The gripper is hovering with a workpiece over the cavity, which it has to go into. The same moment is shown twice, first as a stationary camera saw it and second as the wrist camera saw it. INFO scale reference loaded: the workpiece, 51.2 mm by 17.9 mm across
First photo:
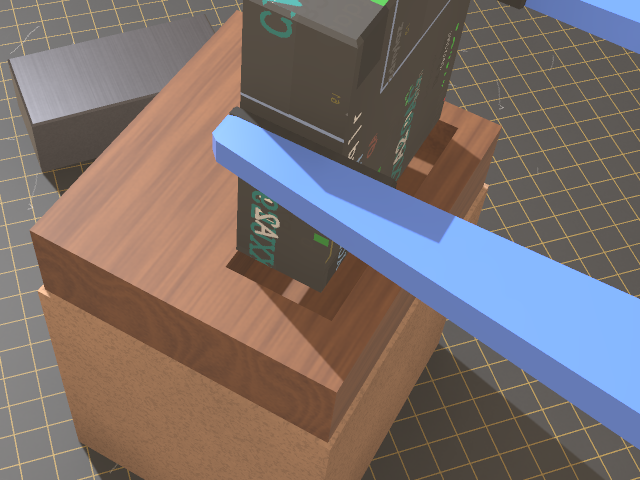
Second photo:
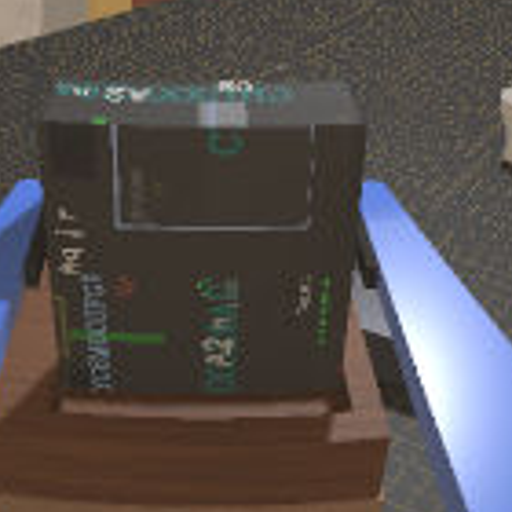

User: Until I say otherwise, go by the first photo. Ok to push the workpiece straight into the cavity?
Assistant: Yes. It's lined up and straight, so push it straight in.
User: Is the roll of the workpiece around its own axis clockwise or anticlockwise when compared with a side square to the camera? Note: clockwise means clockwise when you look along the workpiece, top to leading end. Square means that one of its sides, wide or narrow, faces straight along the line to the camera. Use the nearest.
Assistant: clockwise
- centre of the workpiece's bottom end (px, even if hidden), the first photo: (343, 182)
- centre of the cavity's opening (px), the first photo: (349, 193)
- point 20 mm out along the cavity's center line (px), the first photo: (359, 124)
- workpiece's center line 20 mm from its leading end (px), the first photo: (355, 111)
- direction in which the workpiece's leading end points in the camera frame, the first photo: [-0.08, 0.59, 0.80]
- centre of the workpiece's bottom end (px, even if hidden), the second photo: (200, 365)
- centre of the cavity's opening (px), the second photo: (200, 378)
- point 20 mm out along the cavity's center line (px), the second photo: (200, 306)
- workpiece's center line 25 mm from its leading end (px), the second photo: (201, 272)
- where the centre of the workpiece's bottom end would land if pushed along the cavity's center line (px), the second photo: (200, 374)
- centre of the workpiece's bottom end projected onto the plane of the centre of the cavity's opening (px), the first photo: (342, 190)
